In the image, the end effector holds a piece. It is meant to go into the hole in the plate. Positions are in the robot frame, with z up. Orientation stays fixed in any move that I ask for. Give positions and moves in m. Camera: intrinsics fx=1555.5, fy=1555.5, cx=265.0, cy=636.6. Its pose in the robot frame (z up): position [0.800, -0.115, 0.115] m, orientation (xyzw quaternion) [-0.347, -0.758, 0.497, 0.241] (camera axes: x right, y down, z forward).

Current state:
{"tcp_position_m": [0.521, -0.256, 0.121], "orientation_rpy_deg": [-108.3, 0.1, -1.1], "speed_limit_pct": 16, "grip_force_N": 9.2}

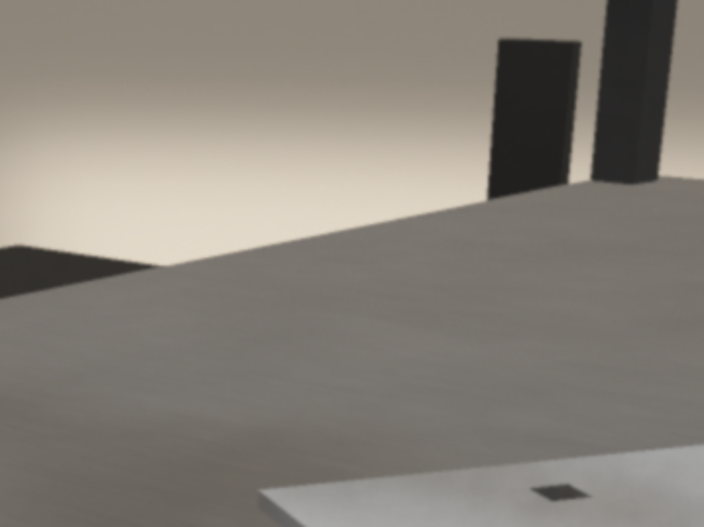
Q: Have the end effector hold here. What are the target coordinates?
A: [0.521, -0.256, 0.121]
